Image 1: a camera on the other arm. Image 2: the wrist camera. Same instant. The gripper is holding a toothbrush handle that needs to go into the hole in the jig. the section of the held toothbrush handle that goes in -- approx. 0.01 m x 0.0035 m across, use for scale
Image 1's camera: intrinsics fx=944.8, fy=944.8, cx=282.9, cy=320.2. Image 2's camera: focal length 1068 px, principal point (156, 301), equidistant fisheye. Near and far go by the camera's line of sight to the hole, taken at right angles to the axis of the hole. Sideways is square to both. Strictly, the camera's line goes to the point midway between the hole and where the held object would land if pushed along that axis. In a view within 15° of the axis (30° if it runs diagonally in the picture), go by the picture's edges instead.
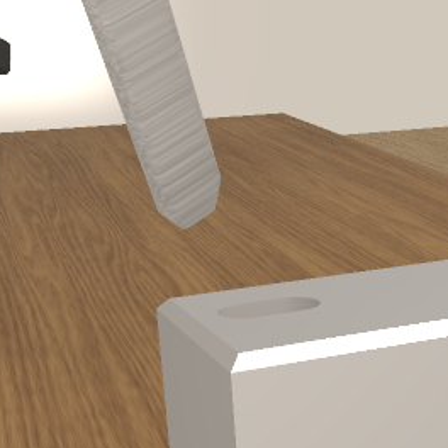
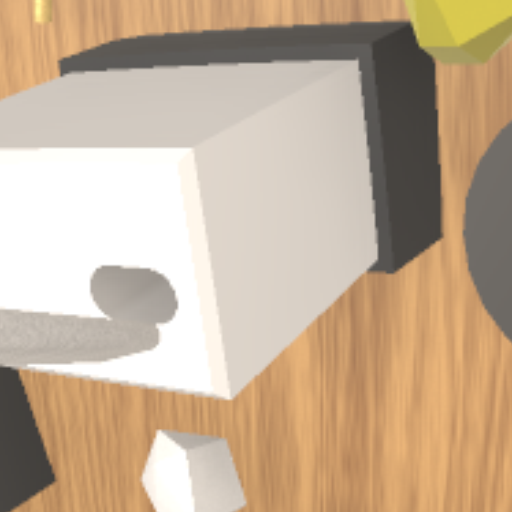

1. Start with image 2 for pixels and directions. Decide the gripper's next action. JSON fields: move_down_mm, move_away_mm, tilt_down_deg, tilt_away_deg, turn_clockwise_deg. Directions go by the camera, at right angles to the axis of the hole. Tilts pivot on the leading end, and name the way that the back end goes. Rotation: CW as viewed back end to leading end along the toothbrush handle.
{"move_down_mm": -5.2, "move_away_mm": 8.1, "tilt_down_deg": 11, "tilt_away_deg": 30, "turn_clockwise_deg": 15}
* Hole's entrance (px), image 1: (269, 307)
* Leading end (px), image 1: (196, 216)
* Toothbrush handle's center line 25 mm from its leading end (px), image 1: (144, 54)
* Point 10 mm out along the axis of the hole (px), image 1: (264, 238)
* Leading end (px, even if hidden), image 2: (132, 342)
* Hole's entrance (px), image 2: (132, 295)
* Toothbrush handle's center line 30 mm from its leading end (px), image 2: (47, 340)
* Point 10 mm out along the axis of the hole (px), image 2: (91, 323)
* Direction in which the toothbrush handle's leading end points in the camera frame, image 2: [0.27, 0.04, 0.96]
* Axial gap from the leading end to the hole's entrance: 14 mm
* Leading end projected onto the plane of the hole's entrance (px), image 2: (189, 299)
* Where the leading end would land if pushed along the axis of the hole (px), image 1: (205, 316)
